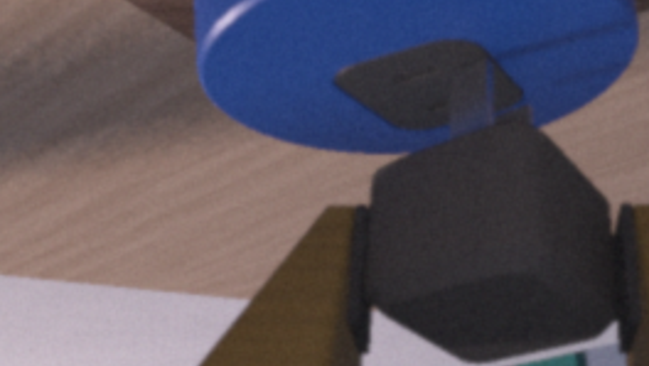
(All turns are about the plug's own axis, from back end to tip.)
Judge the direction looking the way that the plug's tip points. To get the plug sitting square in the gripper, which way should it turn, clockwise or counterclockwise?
Clockwise
